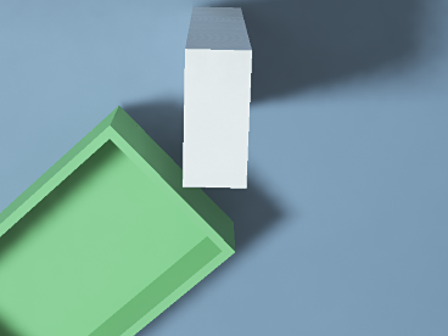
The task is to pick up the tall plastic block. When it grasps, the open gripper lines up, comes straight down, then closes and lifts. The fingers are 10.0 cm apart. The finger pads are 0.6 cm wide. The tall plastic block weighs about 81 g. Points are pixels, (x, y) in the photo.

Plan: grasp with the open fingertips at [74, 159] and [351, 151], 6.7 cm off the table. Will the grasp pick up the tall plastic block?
Yes
